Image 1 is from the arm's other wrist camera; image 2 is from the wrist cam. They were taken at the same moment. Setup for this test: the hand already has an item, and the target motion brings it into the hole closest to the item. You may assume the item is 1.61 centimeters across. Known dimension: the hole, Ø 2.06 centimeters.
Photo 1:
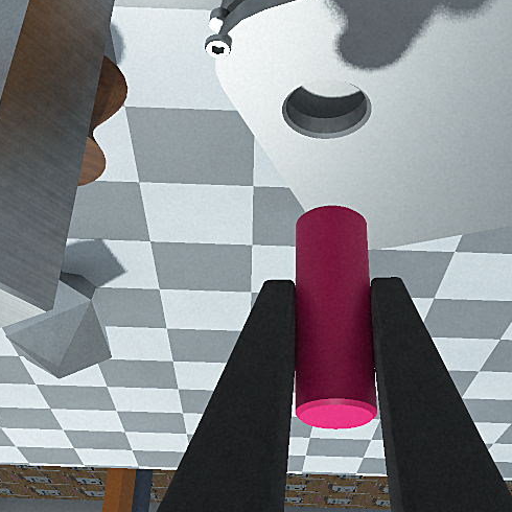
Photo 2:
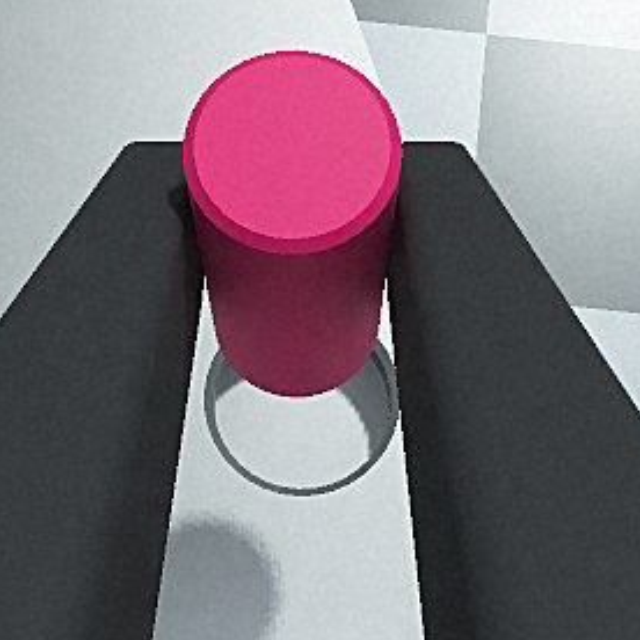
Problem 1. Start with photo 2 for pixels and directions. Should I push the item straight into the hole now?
Yes. It's lined up and straight, so guide it straight in.
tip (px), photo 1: (330, 222)
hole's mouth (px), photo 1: (326, 110)
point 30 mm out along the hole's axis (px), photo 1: (329, 209)
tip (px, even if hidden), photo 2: (296, 318)
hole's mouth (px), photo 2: (302, 397)
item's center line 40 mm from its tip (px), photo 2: (292, 169)
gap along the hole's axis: 33.9 mm
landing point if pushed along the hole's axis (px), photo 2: (298, 400)
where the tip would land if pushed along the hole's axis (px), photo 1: (328, 109)
